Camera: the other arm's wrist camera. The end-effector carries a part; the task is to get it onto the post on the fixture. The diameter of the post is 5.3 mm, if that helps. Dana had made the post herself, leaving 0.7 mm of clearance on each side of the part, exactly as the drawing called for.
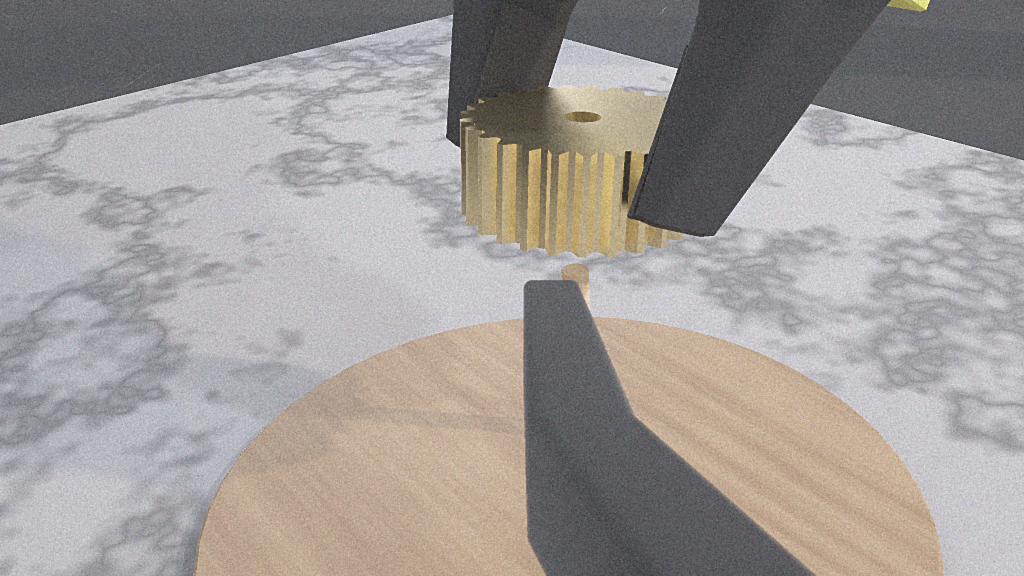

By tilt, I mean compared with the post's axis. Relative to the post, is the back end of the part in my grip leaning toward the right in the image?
Yes
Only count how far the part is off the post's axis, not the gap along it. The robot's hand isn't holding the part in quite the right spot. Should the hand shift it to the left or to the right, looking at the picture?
It should shift it to the left.
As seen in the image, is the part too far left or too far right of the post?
Too far right
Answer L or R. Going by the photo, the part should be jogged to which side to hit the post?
L
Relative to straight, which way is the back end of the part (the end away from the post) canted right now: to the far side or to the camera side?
Far side
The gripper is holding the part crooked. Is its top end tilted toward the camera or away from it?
away
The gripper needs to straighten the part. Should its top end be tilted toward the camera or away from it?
toward
